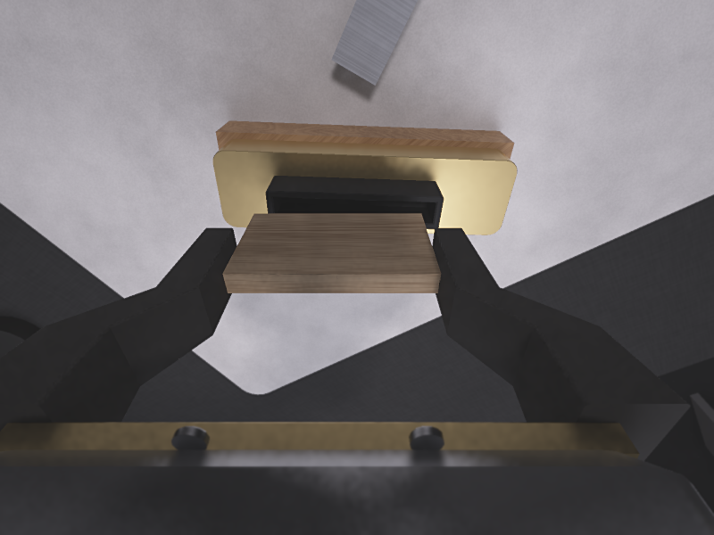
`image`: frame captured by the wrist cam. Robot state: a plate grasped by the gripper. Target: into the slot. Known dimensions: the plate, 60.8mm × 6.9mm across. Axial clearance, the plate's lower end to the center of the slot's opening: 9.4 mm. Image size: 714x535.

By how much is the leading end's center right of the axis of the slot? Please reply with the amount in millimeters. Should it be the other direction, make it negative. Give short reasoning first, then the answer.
Leading end at (338, 221), slot at (354, 211)
Gap along the axis ≈ 9.4 mm
Pushed straight in, it lands at (339, 210)
Its miss has a component of 15.6 px left
Scale that way ≈ 2.56 px/mm
Offset = 15.6 / 2.56 = 6.1 mm
Answer: -6.1
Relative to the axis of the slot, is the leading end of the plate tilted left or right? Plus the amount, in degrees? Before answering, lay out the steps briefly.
Leading end at (338, 221)
30 mm back along its center line: (333, 267)
If it were straight, that would be at (333, 267)
The difference has a component of 0.0 px right
At about 3.33 px/mm, that's 0.0 / 3.33 = 0.0 mm
Its tail end leans asin(0.0 / 30) = 0° that way
Answer: 0°
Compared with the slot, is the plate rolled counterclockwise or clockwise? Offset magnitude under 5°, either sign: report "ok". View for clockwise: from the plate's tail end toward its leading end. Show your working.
Across its leading end, its midline runs from (255, 221) to (420, 221)
Matched to the slot, that would run from (255, 218) to (420, 224)
So it's rolled about 2° counterclockwise
Answer: ok
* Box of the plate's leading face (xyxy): [254, 213, 421, 229]
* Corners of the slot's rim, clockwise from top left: (272, 197), (436, 203), (432, 223), (275, 218)
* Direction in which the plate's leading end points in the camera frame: [0.00, -0.57, 0.82]
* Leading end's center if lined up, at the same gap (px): (354, 222)
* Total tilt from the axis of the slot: 0°
